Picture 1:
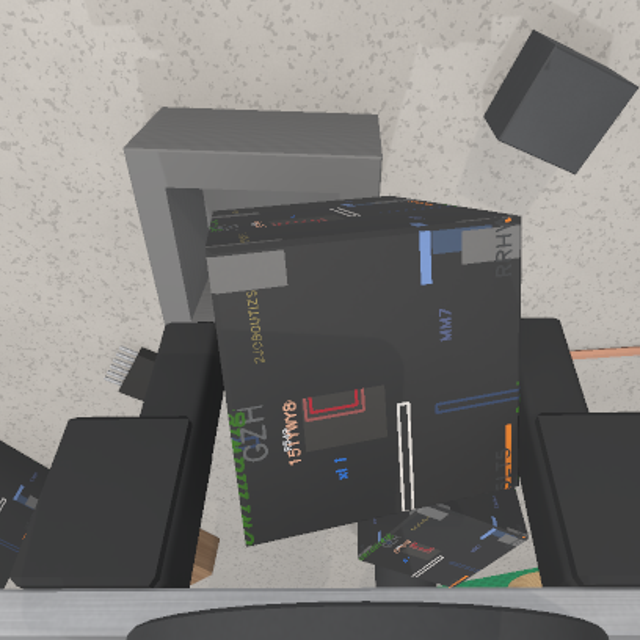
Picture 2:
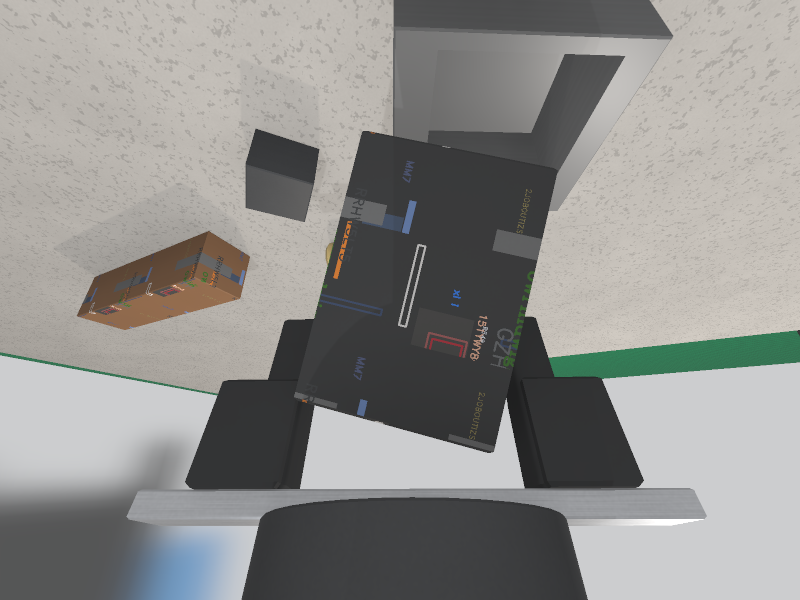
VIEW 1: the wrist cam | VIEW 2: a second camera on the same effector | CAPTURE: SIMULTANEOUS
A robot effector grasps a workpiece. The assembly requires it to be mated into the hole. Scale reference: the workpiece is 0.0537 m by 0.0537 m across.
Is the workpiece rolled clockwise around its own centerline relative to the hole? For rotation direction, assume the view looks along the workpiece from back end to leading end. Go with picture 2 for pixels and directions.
No

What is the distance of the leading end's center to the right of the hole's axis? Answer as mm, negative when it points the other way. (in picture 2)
-20.5

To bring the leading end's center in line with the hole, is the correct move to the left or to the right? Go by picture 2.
Right

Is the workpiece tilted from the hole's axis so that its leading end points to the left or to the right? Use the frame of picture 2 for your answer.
Right

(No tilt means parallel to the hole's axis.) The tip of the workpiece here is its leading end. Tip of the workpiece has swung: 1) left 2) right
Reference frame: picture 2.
2

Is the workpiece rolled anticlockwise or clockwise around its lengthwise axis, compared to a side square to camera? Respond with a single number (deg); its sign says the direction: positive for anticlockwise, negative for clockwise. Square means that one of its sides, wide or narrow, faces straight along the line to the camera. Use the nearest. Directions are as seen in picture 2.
+1.2

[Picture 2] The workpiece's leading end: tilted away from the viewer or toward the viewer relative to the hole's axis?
Toward
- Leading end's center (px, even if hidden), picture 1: [312, 289]
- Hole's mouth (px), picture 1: [258, 262]
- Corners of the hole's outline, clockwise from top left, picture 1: [165, 187], [339, 193], [336, 325], [191, 321]
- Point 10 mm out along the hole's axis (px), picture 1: [254, 279]
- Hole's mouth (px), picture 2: [503, 136]
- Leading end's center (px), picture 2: [450, 186]
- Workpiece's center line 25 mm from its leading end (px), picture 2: [434, 255]
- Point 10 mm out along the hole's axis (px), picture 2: [507, 155]
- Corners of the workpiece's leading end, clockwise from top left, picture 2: [366, 130], [553, 167], [506, 223], [388, 198]
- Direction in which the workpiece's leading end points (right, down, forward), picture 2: [0.24, -0.97, 0.05]
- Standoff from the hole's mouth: 20.7 mm
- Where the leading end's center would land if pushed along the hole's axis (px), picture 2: [447, 145]
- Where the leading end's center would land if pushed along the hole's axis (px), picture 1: [316, 253]
